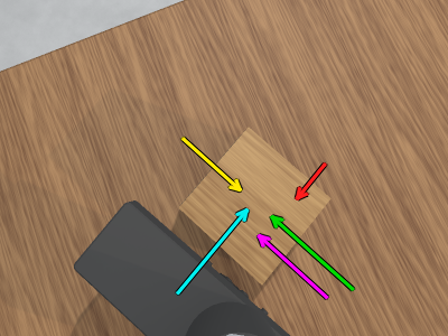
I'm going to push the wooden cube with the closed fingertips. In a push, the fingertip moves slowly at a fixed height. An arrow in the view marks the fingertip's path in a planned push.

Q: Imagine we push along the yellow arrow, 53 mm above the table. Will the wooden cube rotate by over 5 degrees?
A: No
